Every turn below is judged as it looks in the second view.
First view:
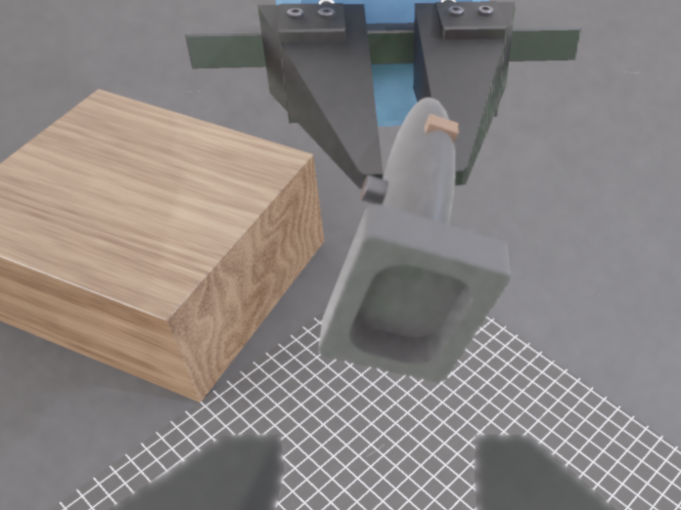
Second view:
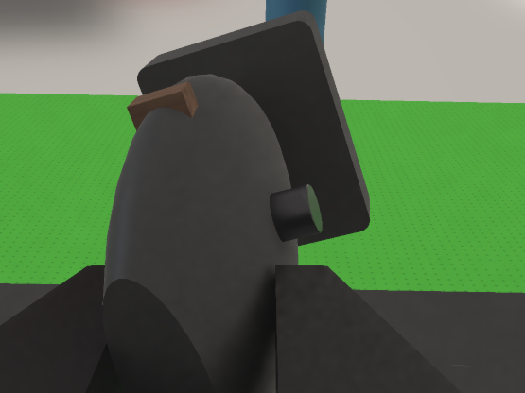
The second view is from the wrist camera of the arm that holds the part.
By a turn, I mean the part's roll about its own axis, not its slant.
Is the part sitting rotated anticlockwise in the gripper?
yes
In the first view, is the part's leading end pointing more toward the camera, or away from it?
toward
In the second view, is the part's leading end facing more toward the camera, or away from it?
away
